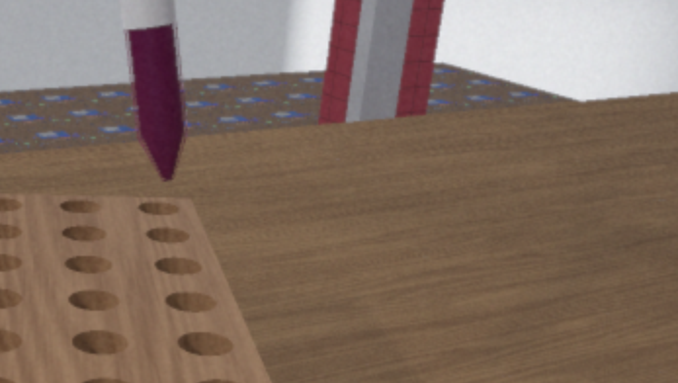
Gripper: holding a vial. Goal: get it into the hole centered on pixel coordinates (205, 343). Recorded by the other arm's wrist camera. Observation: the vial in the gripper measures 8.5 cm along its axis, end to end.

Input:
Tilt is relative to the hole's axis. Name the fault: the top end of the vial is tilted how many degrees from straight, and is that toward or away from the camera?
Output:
3 degrees away from the camera

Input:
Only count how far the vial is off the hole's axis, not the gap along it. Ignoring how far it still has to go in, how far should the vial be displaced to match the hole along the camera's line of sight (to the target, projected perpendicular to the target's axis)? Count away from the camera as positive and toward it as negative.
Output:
-11.7 mm

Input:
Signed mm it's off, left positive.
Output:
14.3 mm

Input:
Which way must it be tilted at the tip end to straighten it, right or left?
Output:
left

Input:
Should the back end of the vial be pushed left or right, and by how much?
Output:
Right, 11°
